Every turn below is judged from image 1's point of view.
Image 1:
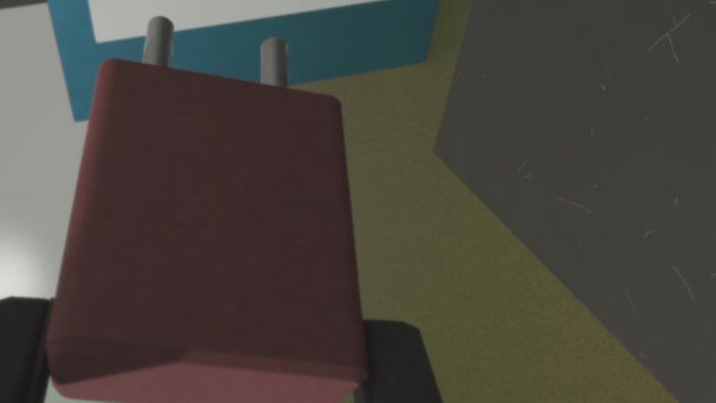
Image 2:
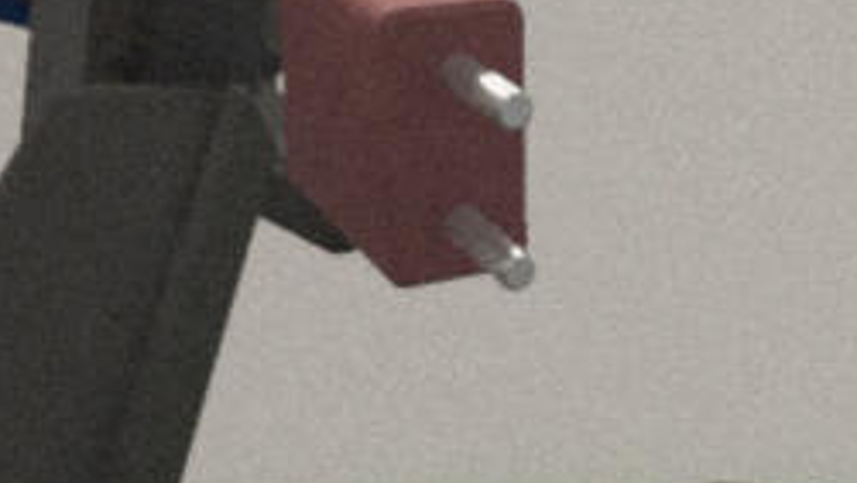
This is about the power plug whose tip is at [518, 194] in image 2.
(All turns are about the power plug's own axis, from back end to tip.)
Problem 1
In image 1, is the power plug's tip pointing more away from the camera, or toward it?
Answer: away
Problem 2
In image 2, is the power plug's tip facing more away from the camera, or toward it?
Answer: toward
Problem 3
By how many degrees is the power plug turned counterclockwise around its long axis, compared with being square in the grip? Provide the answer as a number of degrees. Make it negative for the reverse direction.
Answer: -8.5
